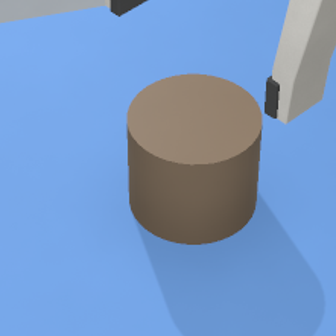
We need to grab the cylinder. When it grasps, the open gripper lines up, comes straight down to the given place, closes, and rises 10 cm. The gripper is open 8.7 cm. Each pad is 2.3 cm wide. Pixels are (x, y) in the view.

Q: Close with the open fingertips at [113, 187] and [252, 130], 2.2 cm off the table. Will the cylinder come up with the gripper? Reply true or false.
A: true
